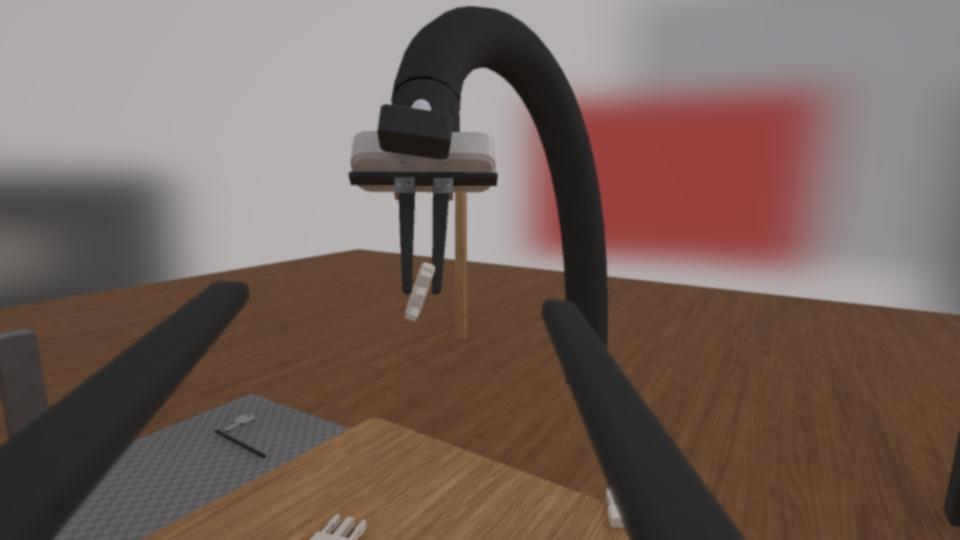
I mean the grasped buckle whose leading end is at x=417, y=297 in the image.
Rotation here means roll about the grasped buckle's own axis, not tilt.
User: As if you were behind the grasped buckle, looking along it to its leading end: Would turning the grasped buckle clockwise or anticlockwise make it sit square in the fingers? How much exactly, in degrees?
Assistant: 20 degrees clockwise
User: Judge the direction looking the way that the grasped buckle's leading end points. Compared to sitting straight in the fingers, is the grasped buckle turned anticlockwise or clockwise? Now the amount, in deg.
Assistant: 20 degrees anticlockwise
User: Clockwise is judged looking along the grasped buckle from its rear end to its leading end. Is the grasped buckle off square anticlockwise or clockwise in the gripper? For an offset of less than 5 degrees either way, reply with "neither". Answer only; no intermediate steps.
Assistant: anticlockwise
